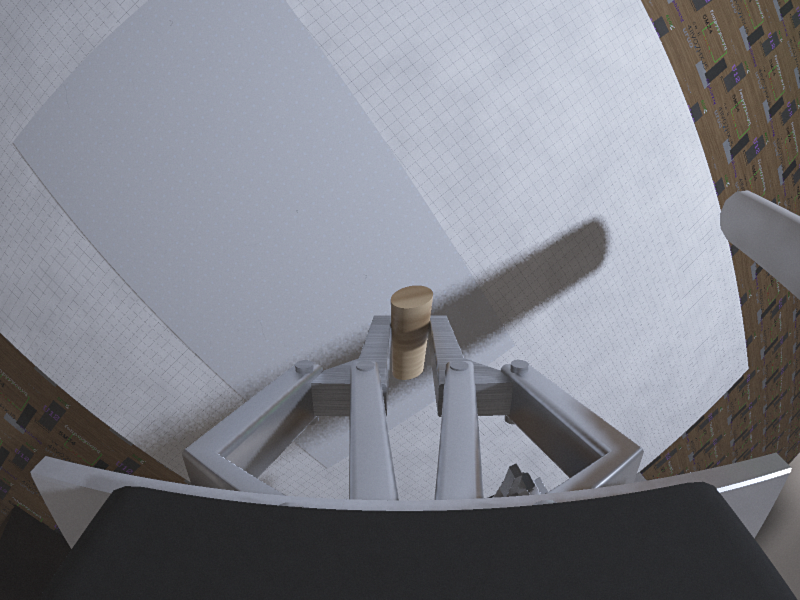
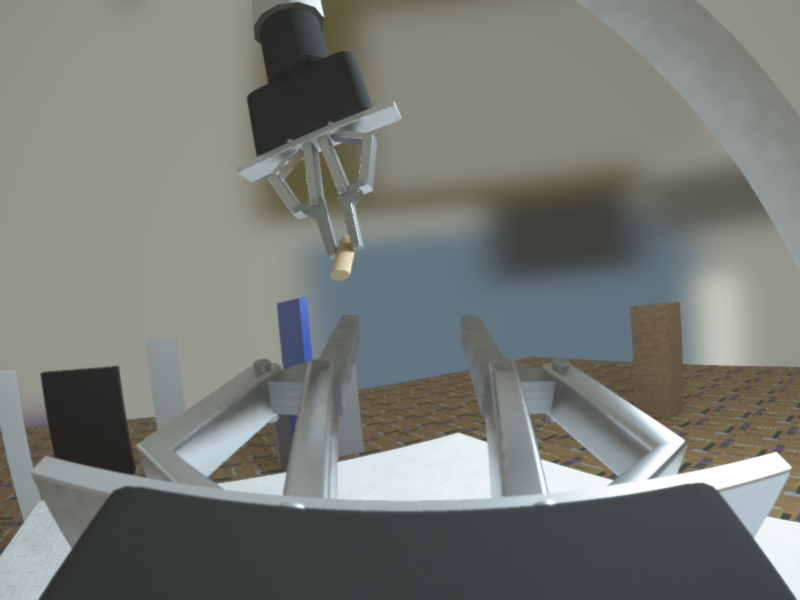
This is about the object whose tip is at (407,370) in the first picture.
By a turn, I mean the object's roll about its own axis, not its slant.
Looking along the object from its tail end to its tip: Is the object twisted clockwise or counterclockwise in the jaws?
Counterclockwise
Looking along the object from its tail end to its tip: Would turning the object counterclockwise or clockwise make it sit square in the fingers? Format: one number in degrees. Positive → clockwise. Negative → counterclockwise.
+15
